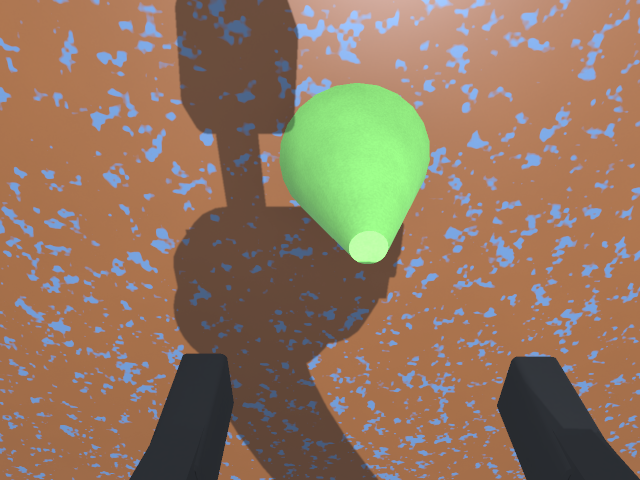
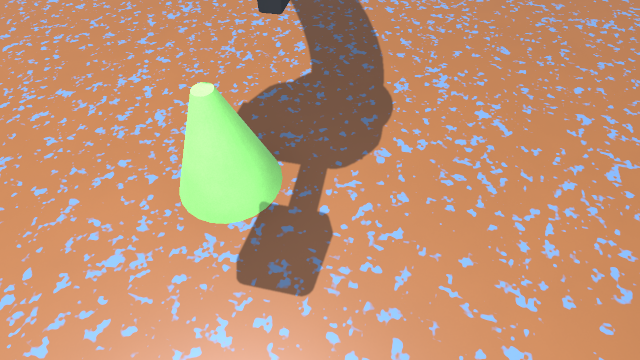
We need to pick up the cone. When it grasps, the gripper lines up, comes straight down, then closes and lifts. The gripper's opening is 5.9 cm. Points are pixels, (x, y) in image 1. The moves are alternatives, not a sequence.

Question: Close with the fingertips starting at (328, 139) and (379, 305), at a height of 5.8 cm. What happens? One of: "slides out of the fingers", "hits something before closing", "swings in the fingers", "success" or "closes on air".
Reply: success

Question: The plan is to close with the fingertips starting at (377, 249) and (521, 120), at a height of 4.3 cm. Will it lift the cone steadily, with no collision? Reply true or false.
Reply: false

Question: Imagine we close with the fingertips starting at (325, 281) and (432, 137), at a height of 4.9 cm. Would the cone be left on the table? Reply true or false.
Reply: false

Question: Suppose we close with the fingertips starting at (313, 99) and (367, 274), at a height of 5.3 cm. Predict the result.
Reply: It's held firmly, and lifts cleanly.

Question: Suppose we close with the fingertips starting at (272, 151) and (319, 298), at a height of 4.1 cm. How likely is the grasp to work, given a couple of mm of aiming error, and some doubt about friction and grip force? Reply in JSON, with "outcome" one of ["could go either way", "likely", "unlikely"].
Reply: {"outcome": "unlikely"}

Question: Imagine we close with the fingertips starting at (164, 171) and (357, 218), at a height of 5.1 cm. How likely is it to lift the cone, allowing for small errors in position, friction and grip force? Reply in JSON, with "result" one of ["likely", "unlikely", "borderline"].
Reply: {"result": "unlikely"}
